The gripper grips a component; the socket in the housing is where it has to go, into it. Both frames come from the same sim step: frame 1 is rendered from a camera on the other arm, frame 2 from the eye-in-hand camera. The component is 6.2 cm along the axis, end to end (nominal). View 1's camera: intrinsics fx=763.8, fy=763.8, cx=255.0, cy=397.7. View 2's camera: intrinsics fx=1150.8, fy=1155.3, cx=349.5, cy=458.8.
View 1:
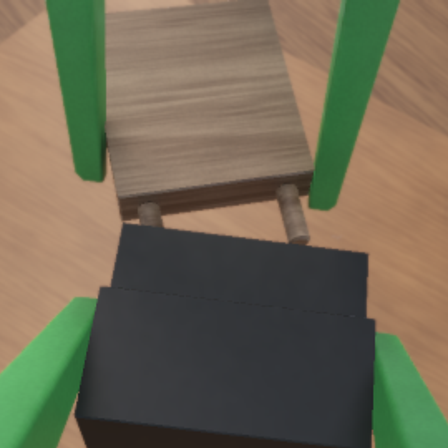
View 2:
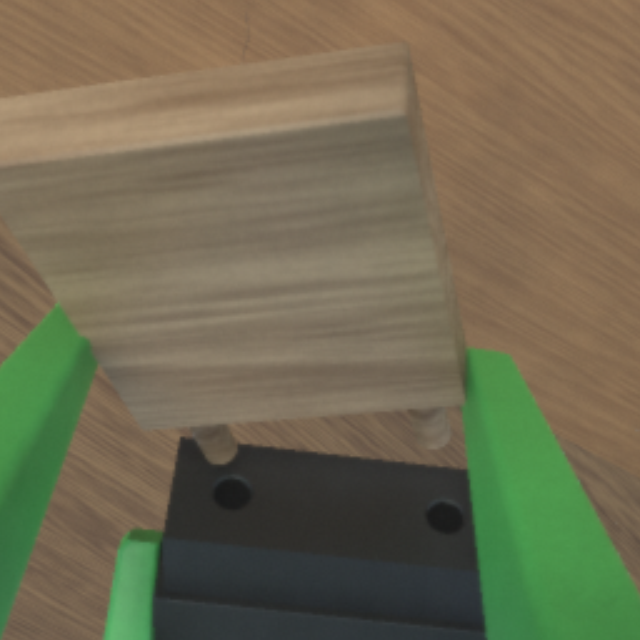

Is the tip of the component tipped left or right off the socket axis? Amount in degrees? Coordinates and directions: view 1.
18° right
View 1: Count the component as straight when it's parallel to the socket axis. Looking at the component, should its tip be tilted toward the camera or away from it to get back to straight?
toward
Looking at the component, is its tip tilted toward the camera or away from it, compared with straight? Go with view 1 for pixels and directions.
away
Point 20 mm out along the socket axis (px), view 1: [252, 183]
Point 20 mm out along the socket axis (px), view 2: [357, 418]
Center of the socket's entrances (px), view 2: [339, 504]
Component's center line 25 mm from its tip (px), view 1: [207, 154]
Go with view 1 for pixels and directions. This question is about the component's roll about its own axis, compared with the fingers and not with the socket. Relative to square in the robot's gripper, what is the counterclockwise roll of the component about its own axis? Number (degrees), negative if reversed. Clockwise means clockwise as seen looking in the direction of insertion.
1
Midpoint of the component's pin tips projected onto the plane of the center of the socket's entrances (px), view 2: [322, 467]
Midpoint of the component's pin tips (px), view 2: [326, 444]
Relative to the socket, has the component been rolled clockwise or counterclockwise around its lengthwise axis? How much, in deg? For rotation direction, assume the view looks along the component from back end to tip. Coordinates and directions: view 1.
1° counterclockwise
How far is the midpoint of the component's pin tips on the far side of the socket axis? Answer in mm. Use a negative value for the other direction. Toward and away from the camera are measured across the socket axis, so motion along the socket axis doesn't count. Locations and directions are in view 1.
6
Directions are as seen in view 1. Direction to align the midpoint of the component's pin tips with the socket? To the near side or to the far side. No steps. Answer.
Near side
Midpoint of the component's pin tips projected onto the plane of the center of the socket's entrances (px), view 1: [228, 276]
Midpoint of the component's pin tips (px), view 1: [231, 254]
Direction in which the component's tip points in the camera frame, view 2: [0.20, 0.51, 0.84]
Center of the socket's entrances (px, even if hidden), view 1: [243, 262]
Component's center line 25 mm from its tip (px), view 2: [282, 337]
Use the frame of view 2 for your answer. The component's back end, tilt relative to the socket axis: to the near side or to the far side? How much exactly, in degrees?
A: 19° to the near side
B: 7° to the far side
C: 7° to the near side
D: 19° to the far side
C
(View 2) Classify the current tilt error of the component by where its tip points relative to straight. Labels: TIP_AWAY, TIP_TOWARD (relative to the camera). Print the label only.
TIP_AWAY
